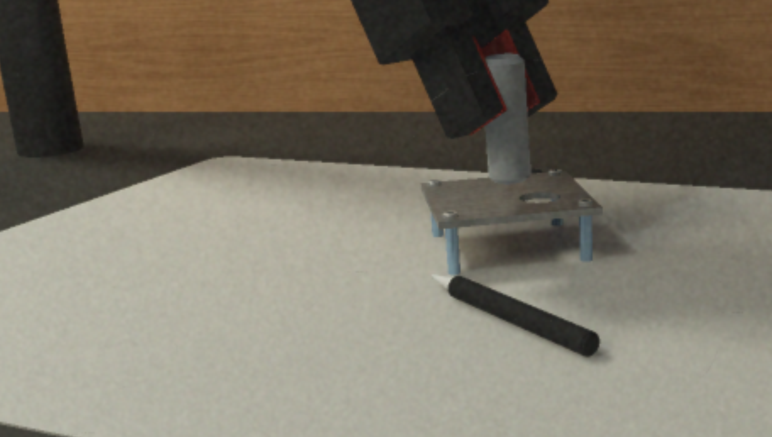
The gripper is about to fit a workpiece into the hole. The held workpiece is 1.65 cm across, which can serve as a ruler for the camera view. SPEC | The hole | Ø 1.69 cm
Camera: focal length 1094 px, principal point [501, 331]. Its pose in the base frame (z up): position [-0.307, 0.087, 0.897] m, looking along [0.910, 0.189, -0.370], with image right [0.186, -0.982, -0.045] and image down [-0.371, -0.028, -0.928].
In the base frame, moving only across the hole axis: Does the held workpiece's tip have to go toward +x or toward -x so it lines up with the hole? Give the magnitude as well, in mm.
Unclear from this view: somewhere between 6 mm +x and 16 mm +x. I'd look again from closer, or from another side.
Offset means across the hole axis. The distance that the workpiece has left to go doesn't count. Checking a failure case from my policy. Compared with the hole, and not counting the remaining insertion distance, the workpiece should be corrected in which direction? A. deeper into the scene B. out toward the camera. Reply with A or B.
A
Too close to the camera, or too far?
Too close.
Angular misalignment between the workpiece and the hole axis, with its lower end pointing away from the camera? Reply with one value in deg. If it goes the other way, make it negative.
1.2
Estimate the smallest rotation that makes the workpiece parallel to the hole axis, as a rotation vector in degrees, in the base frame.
[1, 1, 0]
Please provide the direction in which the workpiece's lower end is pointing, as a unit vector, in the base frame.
[0.02, -0.02, -1.00]
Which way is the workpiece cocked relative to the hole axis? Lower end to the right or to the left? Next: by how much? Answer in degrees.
Right, 1.3°
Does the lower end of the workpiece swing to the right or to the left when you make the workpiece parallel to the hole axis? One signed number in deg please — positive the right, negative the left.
-1.3
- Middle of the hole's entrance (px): [539, 197]
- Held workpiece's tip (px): [510, 179]
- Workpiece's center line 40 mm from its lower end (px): [503, 76]
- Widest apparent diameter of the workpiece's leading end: 32 px
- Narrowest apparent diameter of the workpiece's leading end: 8 px
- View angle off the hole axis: 75.2°
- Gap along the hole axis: 11 mm
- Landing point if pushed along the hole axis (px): [511, 207]
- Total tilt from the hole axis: 1.8°
